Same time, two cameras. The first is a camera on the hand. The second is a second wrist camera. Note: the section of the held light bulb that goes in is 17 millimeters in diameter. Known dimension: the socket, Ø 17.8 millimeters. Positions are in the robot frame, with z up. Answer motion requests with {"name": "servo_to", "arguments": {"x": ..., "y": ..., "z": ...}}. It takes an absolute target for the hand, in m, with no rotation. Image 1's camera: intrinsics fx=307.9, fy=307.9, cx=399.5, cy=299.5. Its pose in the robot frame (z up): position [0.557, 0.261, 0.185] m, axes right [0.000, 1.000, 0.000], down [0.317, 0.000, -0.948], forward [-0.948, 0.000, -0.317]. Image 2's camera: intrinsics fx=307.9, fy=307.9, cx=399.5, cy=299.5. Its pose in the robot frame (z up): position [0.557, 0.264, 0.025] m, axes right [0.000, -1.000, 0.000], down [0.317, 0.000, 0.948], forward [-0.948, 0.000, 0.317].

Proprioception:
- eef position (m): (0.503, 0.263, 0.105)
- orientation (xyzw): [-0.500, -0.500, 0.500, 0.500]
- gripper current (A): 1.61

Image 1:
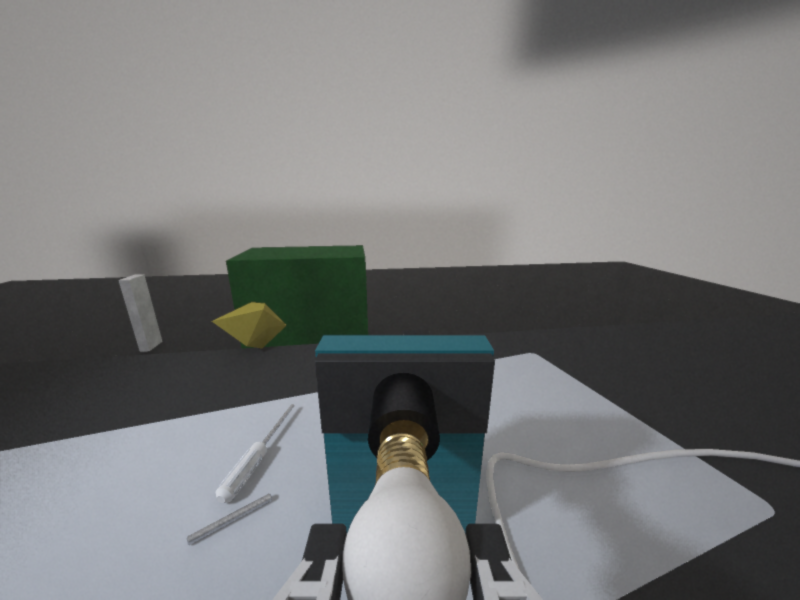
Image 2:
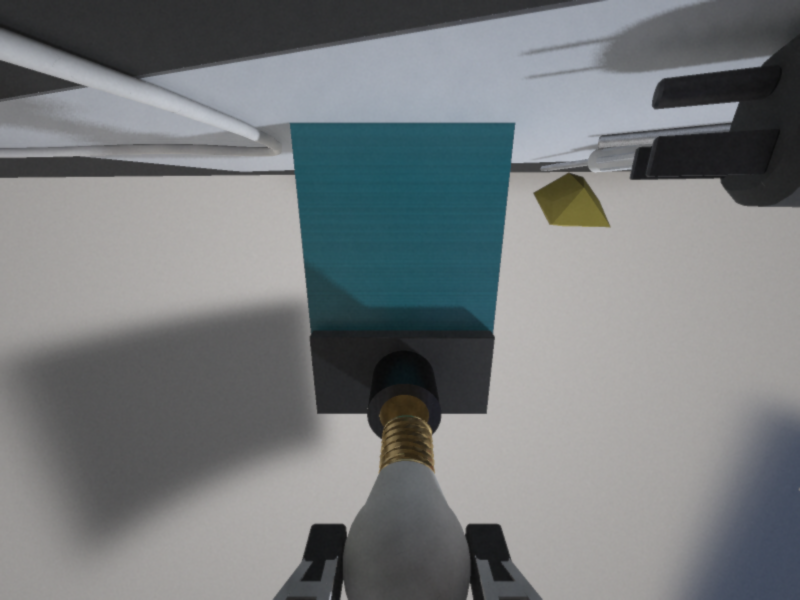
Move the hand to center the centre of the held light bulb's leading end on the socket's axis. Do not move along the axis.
{"name": "servo_to", "arguments": {"x": 0.503, "y": 0.264, "z": 0.104}}
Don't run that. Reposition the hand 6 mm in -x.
{"name": "servo_to", "arguments": {"x": 0.497, "y": 0.263, "z": 0.105}}
